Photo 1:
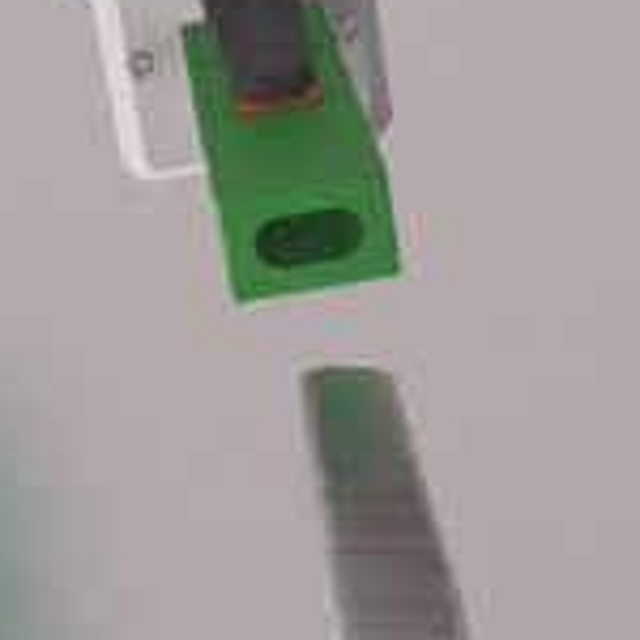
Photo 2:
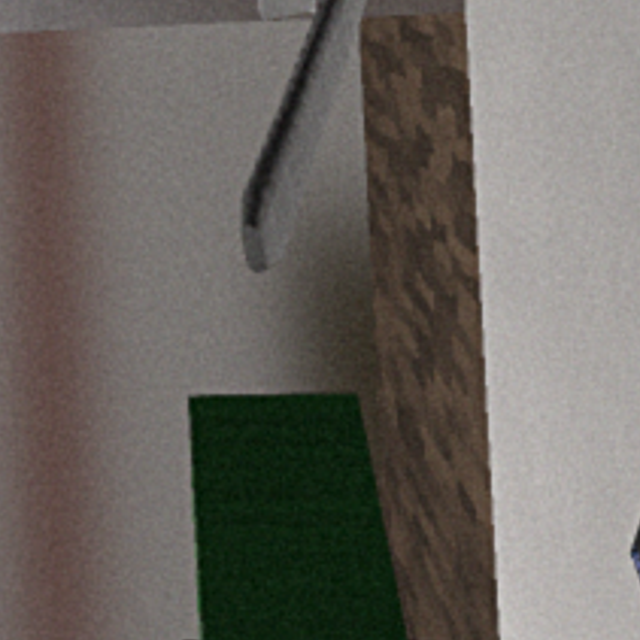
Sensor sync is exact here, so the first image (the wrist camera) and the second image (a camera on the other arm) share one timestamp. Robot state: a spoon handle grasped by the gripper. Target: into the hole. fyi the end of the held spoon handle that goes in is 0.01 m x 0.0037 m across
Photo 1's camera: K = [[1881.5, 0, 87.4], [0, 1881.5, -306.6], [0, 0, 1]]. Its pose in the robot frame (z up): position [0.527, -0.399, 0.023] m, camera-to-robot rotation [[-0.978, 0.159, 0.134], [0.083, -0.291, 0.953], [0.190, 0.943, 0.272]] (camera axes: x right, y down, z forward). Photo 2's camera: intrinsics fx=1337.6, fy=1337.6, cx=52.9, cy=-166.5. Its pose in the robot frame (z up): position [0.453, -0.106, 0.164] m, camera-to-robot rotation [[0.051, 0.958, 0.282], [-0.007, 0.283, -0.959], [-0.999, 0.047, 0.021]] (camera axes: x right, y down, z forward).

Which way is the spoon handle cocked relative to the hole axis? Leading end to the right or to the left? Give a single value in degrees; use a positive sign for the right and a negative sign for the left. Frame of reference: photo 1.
1
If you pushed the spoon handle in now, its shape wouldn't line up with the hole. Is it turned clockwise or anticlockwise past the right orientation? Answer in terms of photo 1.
It's turned clockwise past it.
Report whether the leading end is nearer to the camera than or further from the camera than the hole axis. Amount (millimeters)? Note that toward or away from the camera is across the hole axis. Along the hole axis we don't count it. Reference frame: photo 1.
1.1 mm nearer
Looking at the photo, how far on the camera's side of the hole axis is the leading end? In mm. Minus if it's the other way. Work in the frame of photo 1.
1.1
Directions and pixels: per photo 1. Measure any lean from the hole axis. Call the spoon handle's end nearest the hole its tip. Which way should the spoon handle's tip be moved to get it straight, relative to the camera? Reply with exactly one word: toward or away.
toward
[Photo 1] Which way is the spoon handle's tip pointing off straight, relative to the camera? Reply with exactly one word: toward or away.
away
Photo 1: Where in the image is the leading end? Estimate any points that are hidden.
(345, 376)
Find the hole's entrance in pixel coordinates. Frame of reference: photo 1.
(309, 238)
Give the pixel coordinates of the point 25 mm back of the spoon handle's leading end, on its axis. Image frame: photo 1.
(362, 457)
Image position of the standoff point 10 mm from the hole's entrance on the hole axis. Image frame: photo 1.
(322, 283)
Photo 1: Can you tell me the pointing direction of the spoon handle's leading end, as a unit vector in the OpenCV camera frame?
[0.08, 0.07, 0.99]
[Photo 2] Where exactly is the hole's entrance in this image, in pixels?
(272, 477)
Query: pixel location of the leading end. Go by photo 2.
(253, 249)
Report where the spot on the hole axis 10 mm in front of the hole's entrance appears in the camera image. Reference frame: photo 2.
(261, 388)
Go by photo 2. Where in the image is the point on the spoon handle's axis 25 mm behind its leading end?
(298, 125)
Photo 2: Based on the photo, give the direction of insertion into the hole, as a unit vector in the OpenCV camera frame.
[-0.05, 0.40, -0.91]
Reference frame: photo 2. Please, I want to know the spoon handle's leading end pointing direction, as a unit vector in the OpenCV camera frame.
[-0.36, 0.35, -0.87]
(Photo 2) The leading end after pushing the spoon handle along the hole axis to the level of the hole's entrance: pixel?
(284, 481)
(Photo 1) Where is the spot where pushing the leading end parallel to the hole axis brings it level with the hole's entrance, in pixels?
(303, 231)
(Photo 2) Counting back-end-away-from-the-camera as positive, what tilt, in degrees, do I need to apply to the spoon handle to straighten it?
-5 degrees
